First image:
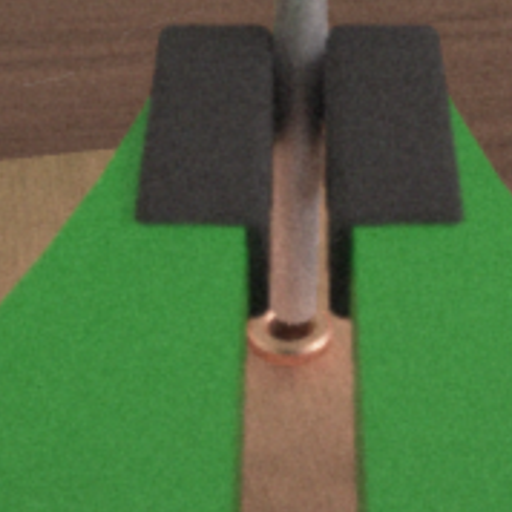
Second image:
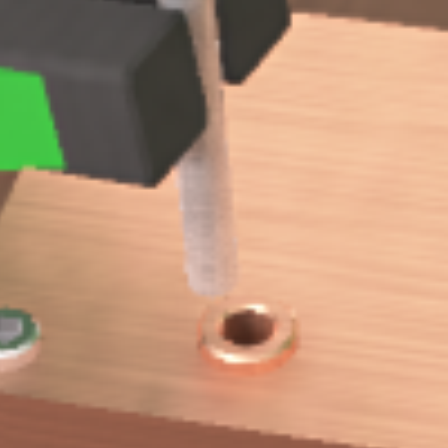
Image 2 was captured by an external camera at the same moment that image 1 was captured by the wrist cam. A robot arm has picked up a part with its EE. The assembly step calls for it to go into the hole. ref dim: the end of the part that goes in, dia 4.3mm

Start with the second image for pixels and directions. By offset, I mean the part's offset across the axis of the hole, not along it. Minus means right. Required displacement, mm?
-3 mm

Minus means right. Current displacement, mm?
3 mm

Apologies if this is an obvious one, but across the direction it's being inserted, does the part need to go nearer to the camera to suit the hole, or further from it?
nearer

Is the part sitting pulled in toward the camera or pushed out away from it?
Pushed out away from the camera, 1 mm.
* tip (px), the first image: [293, 309]
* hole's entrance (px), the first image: [289, 324]
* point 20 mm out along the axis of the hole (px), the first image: [288, 155]
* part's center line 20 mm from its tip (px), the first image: [297, 136]
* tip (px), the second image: [214, 281]
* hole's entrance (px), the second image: [247, 325]
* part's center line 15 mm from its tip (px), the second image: [200, 141]
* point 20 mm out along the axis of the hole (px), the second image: [240, 139]
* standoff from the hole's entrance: 4 mm
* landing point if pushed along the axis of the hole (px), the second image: [215, 318]
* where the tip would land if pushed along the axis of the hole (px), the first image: [293, 342]
